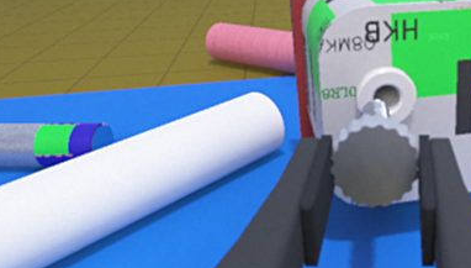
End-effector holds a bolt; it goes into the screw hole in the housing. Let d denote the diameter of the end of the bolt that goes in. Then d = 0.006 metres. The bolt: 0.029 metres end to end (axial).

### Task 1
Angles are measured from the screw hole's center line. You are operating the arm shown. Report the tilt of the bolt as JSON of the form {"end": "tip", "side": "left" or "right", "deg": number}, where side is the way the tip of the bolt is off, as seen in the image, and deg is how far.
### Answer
{"end": "tip", "side": "right", "deg": 12}
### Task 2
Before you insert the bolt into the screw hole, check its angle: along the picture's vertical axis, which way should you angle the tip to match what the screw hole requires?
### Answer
Up
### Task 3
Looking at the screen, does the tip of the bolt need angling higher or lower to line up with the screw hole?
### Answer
Higher
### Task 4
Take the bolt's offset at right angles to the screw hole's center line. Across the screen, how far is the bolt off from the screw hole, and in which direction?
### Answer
3.7 mm to the left
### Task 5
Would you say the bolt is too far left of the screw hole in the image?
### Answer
Yes
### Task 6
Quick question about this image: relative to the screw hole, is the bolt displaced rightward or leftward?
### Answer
It's displaced leftward.
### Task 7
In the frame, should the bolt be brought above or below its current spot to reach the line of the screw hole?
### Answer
Above
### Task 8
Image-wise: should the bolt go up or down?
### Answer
Up
